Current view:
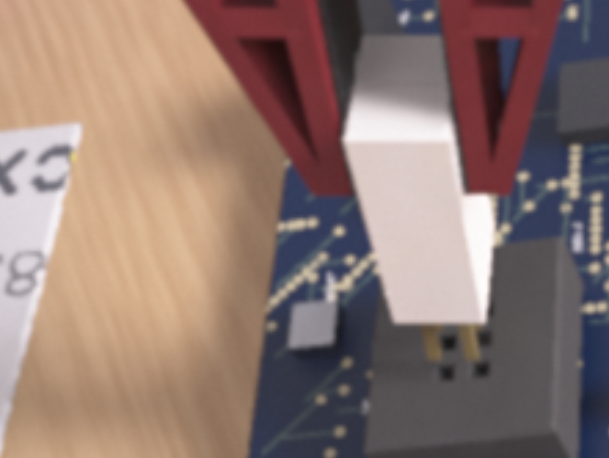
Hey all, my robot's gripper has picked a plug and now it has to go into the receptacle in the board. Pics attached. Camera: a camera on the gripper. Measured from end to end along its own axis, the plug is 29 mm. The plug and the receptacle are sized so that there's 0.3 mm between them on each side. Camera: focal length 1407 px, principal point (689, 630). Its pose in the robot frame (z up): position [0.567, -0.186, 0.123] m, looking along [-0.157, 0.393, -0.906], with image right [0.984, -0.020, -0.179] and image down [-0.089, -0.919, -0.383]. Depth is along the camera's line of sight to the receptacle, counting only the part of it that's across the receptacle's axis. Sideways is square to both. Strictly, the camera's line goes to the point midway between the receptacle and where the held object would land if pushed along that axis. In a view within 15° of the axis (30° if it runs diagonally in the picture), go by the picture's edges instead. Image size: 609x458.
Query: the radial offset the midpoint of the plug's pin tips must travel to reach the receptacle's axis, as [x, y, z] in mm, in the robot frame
[0.0, 0.0, 0.0]
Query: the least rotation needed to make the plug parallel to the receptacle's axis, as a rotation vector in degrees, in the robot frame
[5, -10, 0]
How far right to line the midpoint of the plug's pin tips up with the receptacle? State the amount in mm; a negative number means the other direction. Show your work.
Tip at (456, 327), receptacle at (464, 340)
Gap along the axis ≈ 2.2 mm
Pushed straight in, it lands at (463, 340)
Its miss has a component of 0.2 px left
Scale that way ≈ 10.33 px/mm
Offset = 0.2 / 10.33 = 0.0 mm
Final answer: 0.0
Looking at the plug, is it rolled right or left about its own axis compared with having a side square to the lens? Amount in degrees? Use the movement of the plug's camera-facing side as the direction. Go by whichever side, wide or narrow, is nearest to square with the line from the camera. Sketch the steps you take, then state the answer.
Across its tip, its midline runs from (432, 327) to (480, 327)
Square to the camera, that would run from (432, 331) to (480, 322)
So it's rolled about 14° left
Final answer: left, 14°
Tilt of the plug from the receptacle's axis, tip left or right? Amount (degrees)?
left, 12°
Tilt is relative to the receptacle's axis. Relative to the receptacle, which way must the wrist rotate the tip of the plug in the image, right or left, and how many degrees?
Right, 12 degrees
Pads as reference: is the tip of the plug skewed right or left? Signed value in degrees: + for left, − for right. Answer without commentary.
0
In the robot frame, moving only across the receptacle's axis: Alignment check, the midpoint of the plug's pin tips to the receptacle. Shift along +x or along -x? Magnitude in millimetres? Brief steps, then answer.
Move right ≈ 0.0 mm, along [0.89, 0.45, 0.00]
Move to the far side ≈ 0.0 mm, along [-0.45, 0.89, 0.00]
x: 0.0 × 0.89 + 0.0 × -0.45 = 0.0 mm
Final answer: 0.0 mm
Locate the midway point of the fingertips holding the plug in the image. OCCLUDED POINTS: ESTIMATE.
(420, 163)
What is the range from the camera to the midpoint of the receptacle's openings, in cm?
14.1 cm
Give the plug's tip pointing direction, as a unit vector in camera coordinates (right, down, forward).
[0.00, 0.47, 0.88]
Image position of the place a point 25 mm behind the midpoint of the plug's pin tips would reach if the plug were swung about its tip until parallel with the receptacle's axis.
(352, 144)
